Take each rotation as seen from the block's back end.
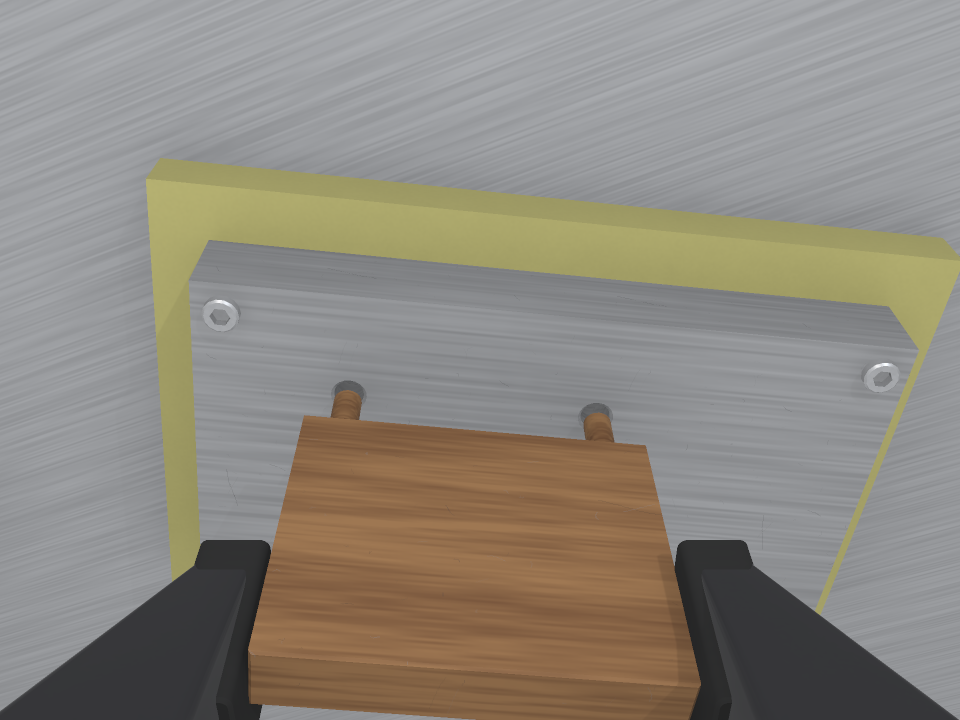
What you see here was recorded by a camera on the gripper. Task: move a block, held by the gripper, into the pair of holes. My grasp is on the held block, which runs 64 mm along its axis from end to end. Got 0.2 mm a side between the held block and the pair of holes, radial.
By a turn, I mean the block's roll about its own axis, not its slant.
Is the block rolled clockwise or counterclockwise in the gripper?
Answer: Clockwise
